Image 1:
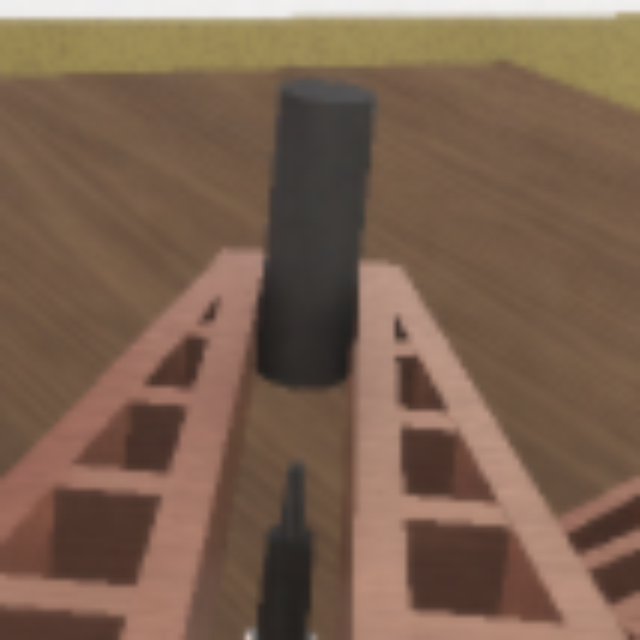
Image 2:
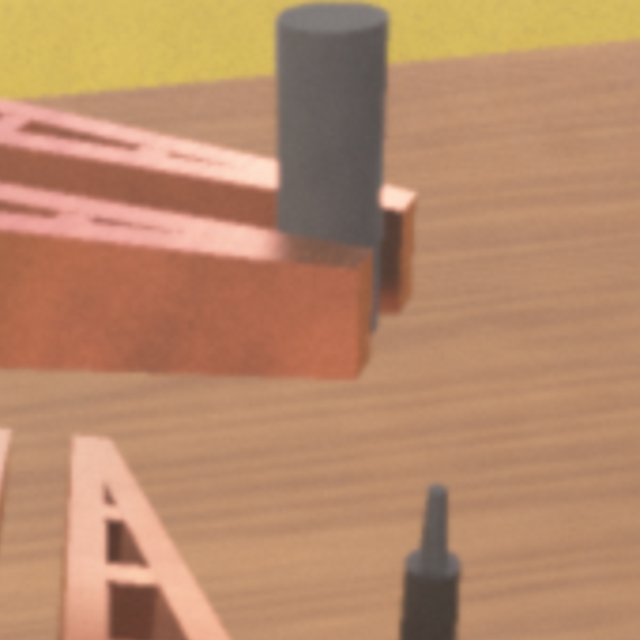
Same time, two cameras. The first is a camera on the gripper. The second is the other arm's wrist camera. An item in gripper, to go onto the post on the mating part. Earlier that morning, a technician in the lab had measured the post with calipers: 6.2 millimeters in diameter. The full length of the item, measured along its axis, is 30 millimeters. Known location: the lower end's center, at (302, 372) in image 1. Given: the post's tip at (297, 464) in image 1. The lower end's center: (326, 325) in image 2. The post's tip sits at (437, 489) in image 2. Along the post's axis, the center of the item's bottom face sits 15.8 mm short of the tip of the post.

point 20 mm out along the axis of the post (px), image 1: (313, 297)
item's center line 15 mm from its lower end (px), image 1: (314, 234)
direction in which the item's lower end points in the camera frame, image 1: [-0.10, 0.95, 0.31]
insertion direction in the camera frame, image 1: [-0.10, 0.95, 0.31]
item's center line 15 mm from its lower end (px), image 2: (329, 178)
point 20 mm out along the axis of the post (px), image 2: (449, 305)
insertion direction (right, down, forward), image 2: [0.06, 0.86, 0.51]
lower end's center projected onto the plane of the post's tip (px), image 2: (324, 465)
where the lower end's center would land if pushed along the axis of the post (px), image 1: (288, 511)
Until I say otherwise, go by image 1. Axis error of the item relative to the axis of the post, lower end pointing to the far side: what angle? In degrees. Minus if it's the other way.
0
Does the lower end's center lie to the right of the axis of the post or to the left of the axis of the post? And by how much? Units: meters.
0.0005 m left
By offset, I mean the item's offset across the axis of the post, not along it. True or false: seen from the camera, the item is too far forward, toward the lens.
True
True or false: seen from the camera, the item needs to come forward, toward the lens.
False
